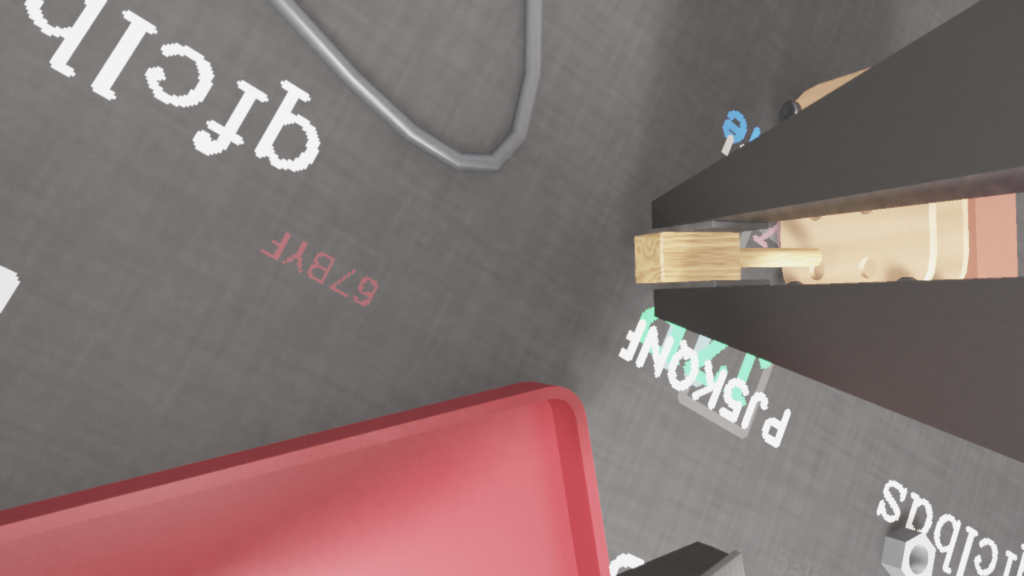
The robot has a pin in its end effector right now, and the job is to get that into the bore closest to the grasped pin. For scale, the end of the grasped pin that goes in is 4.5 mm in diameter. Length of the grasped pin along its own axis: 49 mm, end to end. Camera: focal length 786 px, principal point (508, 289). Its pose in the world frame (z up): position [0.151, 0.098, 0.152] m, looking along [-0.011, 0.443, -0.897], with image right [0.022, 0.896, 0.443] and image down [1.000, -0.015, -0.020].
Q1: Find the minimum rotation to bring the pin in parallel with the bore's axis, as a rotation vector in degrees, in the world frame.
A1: [-2, 0, 0]
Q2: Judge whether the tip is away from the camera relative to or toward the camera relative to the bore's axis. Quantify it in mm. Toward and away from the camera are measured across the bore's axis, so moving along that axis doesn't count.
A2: Toward, 1.8 mm
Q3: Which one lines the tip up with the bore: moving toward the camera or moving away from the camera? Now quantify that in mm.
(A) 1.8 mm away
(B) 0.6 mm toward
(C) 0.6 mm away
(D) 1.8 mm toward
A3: A
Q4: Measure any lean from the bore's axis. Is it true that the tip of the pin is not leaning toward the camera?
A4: No
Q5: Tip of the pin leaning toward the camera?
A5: Yes
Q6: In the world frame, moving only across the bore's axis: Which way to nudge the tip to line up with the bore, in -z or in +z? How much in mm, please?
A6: -z, 2.0 mm
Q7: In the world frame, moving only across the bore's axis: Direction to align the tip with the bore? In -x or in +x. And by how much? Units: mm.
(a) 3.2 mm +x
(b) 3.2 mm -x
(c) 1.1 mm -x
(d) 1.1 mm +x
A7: a
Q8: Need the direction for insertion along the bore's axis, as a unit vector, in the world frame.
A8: [0.00, 1.00, 0.00]
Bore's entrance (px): (816, 270)
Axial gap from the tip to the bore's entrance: 2.7 mm
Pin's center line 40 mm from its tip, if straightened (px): (683, 256)
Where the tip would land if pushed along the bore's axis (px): (823, 257)
